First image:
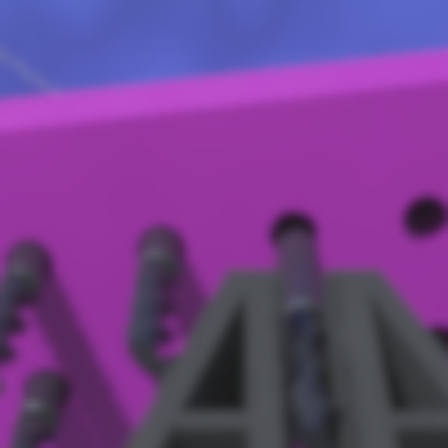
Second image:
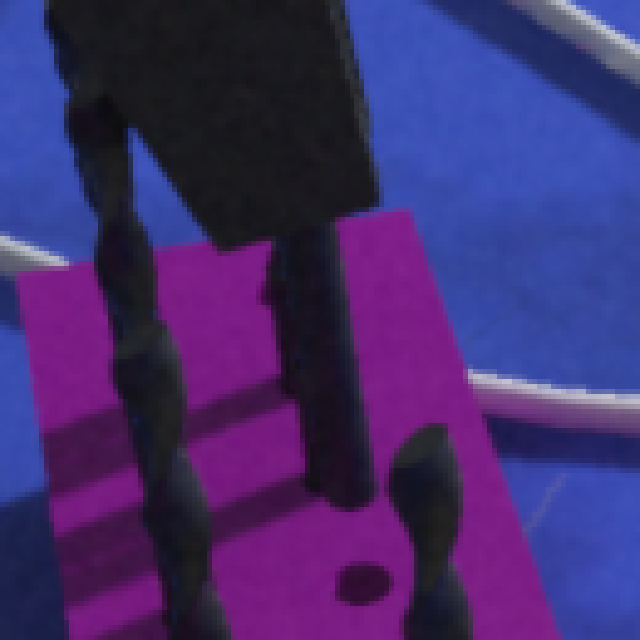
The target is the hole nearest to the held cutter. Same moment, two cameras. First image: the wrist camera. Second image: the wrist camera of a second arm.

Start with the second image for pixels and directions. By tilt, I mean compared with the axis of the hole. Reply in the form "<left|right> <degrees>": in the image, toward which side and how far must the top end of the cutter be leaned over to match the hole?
right 2
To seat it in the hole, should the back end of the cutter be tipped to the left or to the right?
right
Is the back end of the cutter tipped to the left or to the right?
left
